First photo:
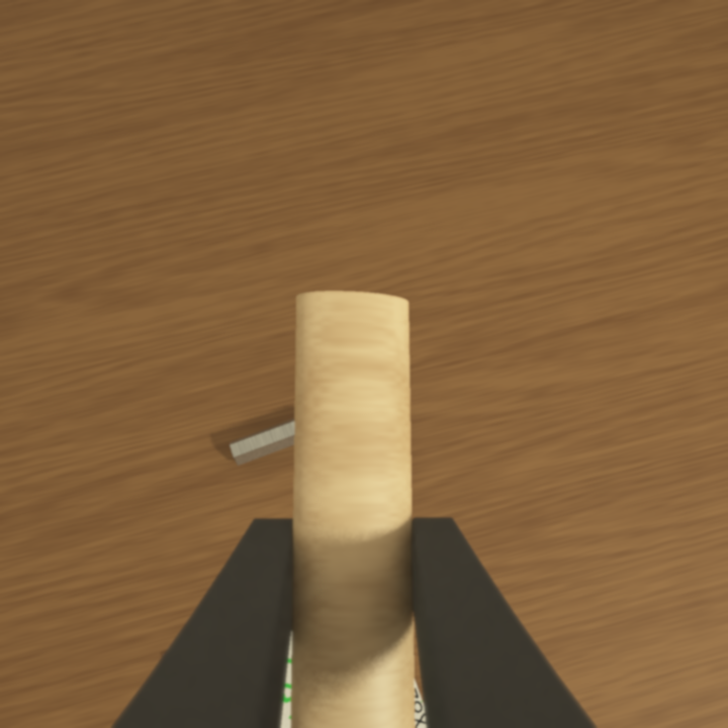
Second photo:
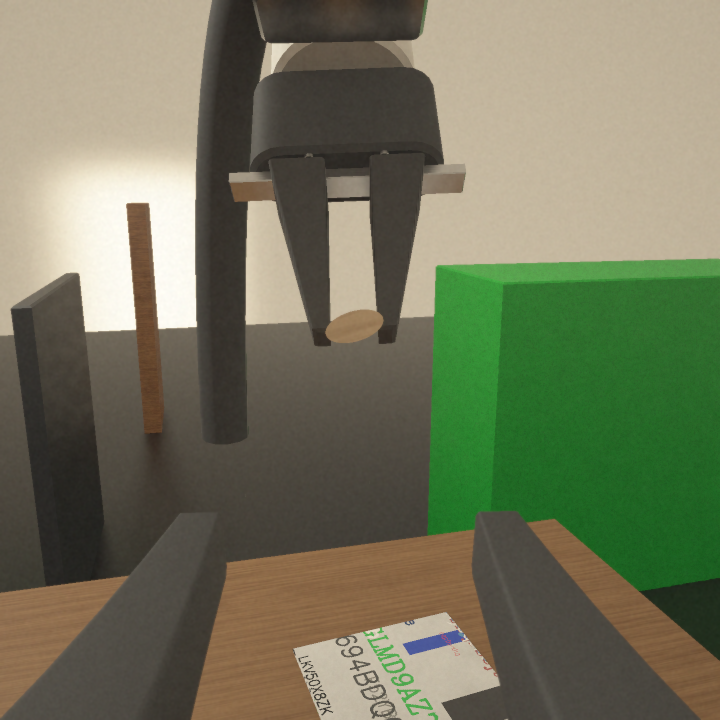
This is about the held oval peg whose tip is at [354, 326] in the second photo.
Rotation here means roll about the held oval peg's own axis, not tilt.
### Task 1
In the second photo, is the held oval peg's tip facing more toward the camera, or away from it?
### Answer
toward
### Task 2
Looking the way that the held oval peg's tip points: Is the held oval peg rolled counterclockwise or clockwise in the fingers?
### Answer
clockwise
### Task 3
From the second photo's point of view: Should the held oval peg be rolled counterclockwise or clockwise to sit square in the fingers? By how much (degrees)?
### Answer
14° clockwise
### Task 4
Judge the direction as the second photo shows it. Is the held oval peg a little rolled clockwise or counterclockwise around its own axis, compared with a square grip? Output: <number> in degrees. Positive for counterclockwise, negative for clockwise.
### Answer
14
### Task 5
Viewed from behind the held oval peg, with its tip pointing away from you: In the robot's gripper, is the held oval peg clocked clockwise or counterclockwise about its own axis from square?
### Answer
clockwise
